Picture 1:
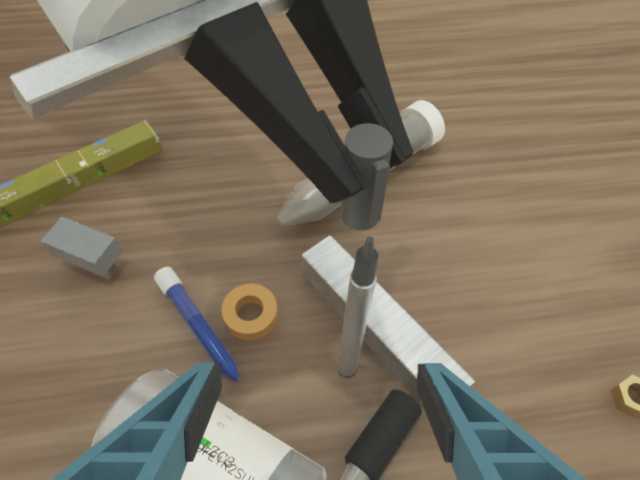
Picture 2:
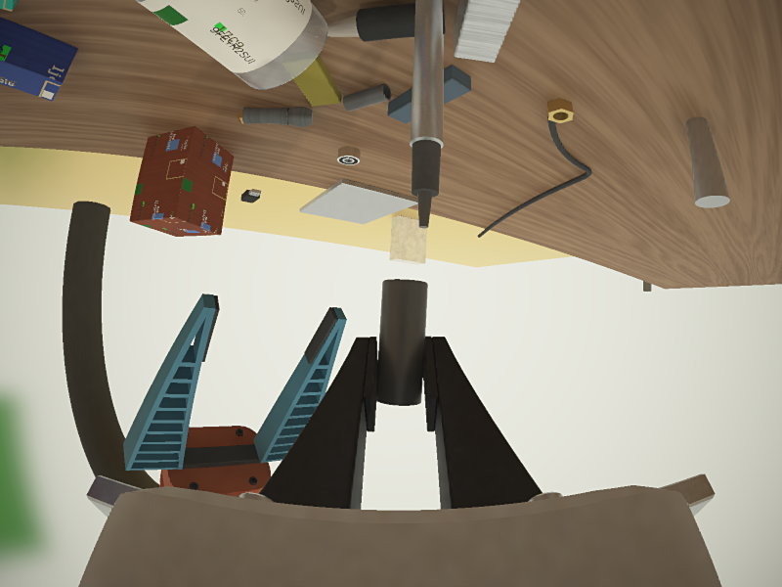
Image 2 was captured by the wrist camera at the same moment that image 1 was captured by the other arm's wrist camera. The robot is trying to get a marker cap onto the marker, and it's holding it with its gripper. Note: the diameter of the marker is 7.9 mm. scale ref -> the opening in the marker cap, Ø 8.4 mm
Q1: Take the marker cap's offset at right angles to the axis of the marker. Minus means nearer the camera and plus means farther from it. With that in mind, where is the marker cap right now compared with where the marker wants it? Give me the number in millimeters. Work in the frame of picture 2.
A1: -2.0 mm

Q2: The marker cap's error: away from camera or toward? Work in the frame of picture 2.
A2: Toward the camera.

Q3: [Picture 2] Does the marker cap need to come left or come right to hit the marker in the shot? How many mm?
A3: Right, 3.9 mm
